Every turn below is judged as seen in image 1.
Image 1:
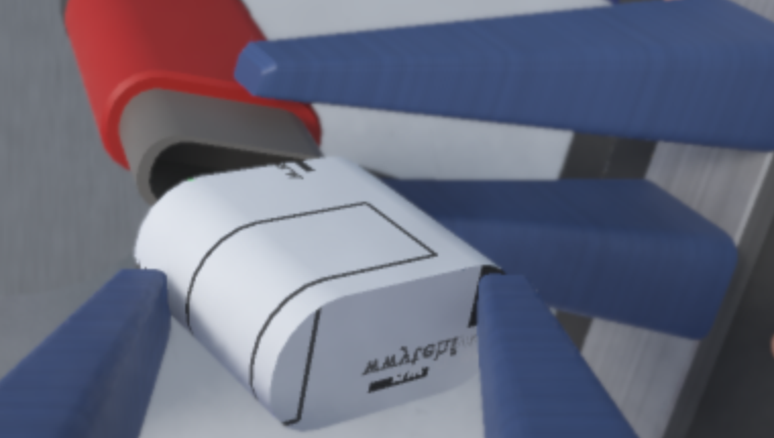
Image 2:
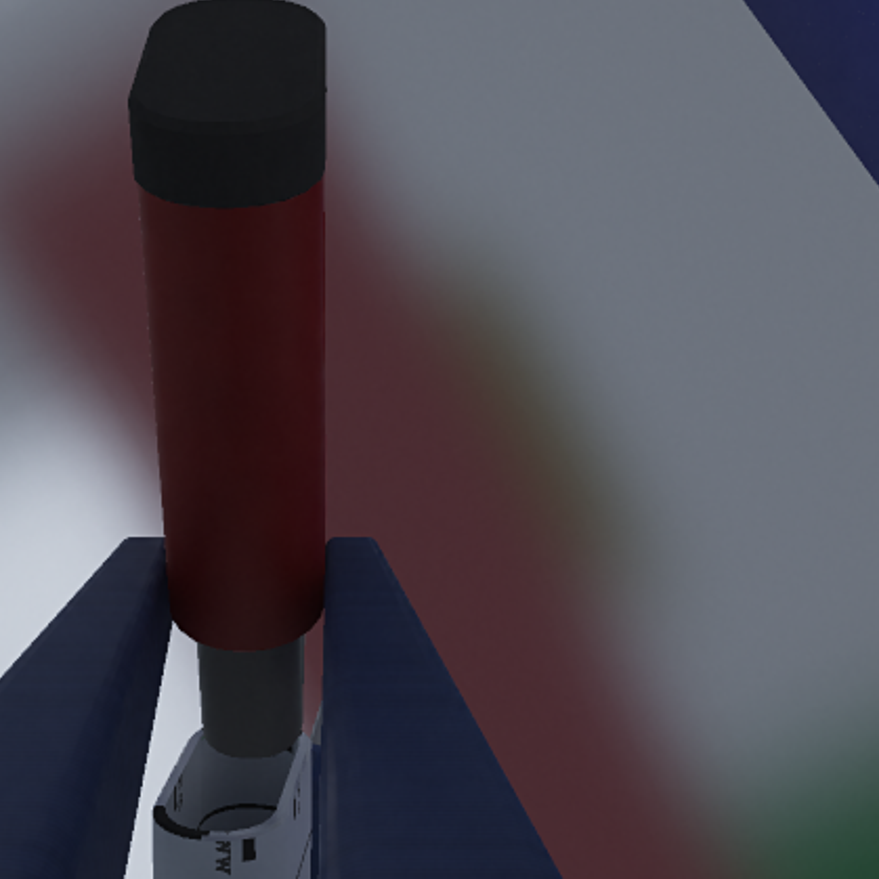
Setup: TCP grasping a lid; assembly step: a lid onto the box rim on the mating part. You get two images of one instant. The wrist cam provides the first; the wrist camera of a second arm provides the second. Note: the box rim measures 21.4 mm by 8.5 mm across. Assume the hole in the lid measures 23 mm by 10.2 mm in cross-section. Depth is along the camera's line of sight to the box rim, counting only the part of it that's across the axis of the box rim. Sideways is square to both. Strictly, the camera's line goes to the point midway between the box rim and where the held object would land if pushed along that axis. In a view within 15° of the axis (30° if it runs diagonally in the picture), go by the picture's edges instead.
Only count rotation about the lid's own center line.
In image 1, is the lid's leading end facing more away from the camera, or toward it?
Away
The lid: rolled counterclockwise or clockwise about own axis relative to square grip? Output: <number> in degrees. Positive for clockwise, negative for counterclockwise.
+12
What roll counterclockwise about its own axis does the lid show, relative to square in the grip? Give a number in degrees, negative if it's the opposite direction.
-12
